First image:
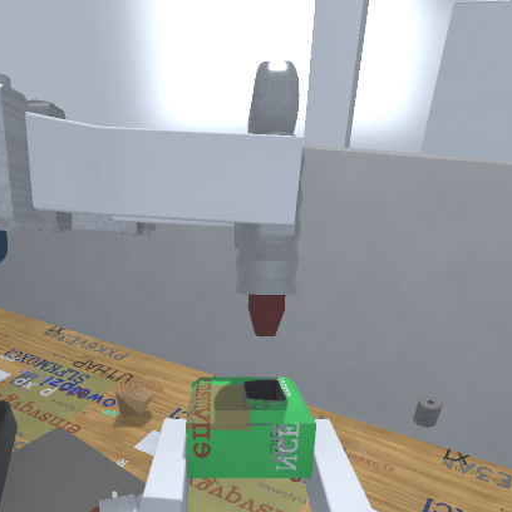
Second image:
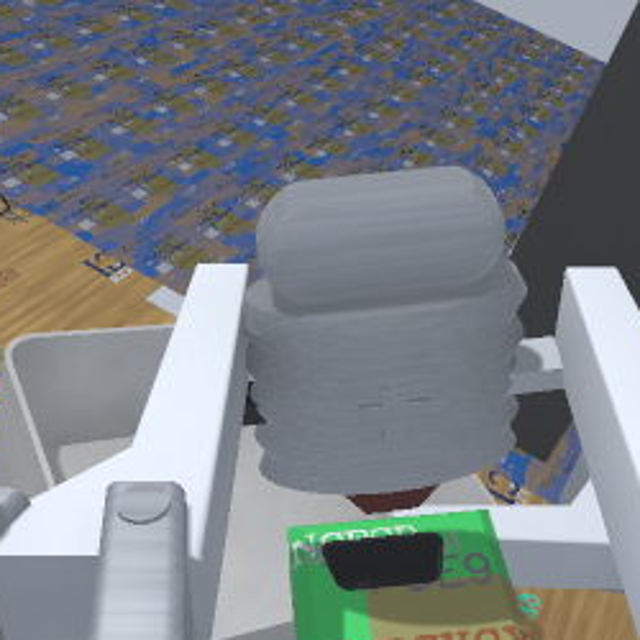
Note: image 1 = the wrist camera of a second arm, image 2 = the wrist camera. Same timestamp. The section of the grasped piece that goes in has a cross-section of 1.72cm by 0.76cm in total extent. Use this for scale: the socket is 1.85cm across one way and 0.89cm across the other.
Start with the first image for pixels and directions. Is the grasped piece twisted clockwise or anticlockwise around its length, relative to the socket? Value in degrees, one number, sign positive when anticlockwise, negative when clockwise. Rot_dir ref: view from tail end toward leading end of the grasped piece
-1

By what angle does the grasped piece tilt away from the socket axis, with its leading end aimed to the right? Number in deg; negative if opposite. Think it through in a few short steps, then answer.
Leading end at [264, 334]
50 mm back along its center line: [271, 91]
If it were straight, that would be at [274, 86]
The difference has a component of 2.6 px to the left
At about 4.85 px/mm, that's 2.6 / 4.85 = 0.5 mm
Its tail end leans asin(0.5 / 50) = 1° that way, so its leading end points to the right
So: 1

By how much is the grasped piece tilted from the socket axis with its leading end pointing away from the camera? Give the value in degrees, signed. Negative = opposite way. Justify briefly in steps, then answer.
Leading end at [264, 334]
50 mm back along its center line: [271, 91]
If it were straight, that would be at [274, 86]
The difference has a component of 4.7 px further from the camera
At about 1.35 px/mm, that's 4.7 / 1.35 = 3.5 mm
Its tail end leans asin(3.5 / 50) = 4° that way, so its leading end points nearer to the camera
So: -4

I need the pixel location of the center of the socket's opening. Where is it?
[263, 389]

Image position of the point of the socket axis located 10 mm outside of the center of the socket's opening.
[265, 350]

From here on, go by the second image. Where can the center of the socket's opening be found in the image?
[385, 560]

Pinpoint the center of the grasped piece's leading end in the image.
[390, 499]

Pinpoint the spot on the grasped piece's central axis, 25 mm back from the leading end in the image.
[385, 368]

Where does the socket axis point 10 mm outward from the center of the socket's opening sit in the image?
[388, 516]

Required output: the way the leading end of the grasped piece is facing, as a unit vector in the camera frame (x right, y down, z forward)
[0.04, 0.79, 0.61]

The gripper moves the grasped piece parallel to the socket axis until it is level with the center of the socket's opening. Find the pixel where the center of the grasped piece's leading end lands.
[386, 562]

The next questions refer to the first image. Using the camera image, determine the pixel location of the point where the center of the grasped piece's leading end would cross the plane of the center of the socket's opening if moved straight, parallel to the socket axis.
[262, 389]

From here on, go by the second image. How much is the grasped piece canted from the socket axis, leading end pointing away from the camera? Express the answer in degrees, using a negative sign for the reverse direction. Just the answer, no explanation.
1

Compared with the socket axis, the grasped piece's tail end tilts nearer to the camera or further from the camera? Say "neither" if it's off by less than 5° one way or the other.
neither

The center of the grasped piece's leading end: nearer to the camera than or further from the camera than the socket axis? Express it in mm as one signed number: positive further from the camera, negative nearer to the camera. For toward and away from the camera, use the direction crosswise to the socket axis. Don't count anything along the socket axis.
-0.3
